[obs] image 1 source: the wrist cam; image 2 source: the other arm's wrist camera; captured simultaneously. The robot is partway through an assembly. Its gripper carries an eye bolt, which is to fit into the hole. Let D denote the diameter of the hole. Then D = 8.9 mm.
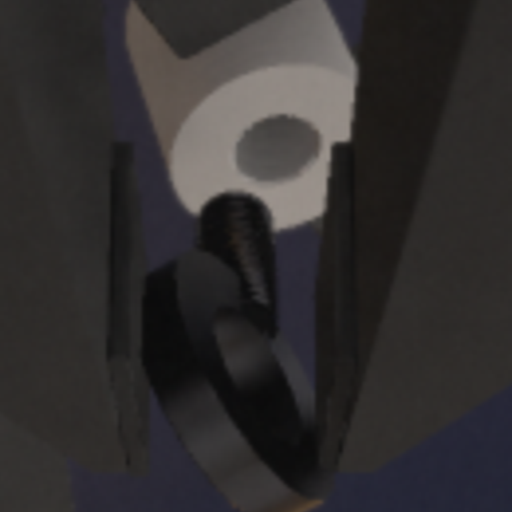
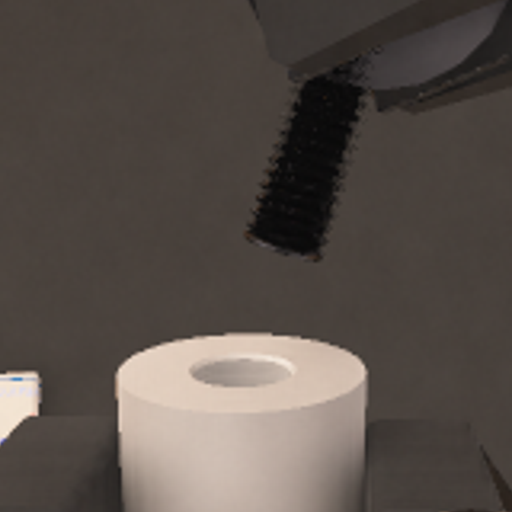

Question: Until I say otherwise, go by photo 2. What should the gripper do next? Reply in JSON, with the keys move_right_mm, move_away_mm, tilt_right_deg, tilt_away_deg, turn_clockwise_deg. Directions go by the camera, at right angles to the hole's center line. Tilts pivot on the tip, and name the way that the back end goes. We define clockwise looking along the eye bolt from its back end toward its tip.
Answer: {"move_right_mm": -3.8, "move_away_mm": -5.6, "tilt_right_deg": -18, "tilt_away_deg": -4, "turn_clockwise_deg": 0}
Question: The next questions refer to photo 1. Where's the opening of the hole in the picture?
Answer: [276, 151]
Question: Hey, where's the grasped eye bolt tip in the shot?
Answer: [235, 223]
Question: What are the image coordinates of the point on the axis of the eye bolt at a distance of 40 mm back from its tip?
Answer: [235, 469]
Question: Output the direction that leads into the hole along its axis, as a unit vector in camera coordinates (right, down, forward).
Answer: [-0.23, -0.74, 0.63]
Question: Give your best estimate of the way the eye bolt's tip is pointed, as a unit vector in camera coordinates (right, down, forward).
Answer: [0.00, -0.61, 0.79]
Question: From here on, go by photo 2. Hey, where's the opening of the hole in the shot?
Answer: [242, 369]
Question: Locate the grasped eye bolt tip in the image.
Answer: [282, 248]
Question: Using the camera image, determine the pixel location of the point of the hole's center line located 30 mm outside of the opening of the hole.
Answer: [237, 27]
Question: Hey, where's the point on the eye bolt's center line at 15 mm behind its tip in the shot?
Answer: [331, 92]
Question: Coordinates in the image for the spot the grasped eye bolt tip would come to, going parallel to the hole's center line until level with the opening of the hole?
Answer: [282, 350]
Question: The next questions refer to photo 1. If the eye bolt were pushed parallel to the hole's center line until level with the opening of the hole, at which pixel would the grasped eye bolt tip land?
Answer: [212, 160]
